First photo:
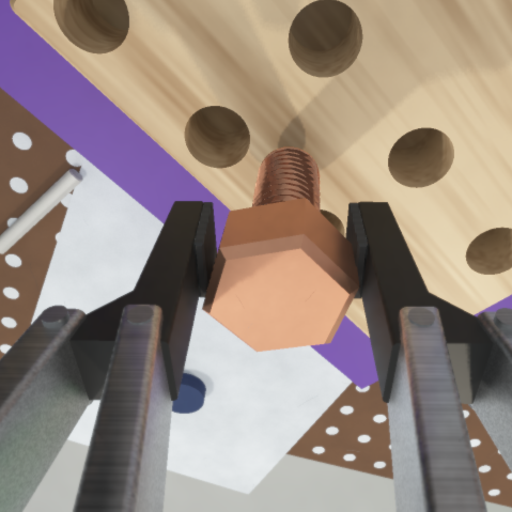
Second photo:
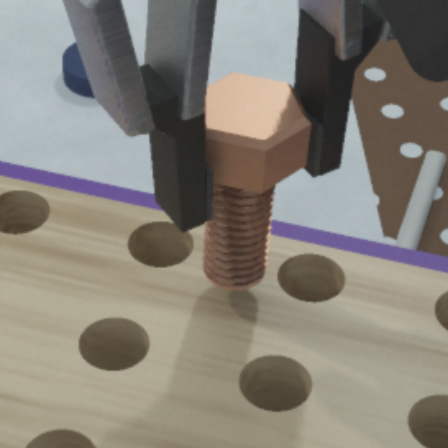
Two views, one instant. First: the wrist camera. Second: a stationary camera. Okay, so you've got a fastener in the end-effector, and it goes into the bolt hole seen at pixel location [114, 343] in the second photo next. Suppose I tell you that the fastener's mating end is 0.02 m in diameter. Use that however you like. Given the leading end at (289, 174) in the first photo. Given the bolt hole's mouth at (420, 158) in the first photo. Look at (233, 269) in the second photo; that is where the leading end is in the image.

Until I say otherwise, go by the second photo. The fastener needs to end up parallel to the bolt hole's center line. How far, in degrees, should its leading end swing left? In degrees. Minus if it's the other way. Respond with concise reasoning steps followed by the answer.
Leading end at (233, 269)
50 mm back along its center line: (245, 143)
If it were straight, that would be at (239, 145)
The difference has a component of 5.6 px right
At about 3.53 px/mm, that's 5.6 / 3.53 = 1.6 mm
Its rear end leans asin(1.6 / 50) = 2° that way, so its leading end points left
So: -2
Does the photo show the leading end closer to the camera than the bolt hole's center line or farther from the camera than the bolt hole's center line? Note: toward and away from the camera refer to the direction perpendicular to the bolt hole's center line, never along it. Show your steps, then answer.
The second photo: leading end at (233, 269), bolt hole at (114, 343)
The first photo: leading end at (289, 174), bolt hole at (420, 158)
Let g be the gap along the axis, d the offset away from the second photo's camera, and s the offset to the right in the second photo
s ≈ 36.3 mm
In the second photo it looks 21.0 mm out along the axis: 0.67 g + 0.74 d - 0.05 s = 21.0
In the first photo it looks -37.9 mm across the axis (right is positive): -0.88 d - 0.47 s = -37.9
Solving: g = 7.9 mm, d = 23.7 mm
So: Farther
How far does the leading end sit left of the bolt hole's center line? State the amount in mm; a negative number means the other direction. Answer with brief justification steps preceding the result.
Leading end at (233, 269), bolt hole at (114, 343)
Gap along the axis ≈ 7.7 mm
Pushed straight in, it lands at (233, 286)
Its miss has a component of 118.7 px right
Scale that way ≈ 3.28 px/mm
Offset = 118.7 / 3.28 = 36.2 mm
So: -36.2
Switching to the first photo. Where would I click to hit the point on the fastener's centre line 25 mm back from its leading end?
(285, 214)
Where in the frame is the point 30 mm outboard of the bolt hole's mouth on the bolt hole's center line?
(443, 204)
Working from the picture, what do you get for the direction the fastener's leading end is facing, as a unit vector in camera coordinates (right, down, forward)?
[0.07, -0.57, 0.82]
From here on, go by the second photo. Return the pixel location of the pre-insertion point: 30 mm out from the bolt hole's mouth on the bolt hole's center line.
(111, 273)
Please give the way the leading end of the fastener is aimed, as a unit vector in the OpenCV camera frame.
[-0.03, 0.75, 0.67]
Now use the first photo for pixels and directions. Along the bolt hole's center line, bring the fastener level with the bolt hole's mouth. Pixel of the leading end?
(289, 163)
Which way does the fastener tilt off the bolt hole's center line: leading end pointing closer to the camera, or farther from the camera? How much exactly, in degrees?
1 deg farther
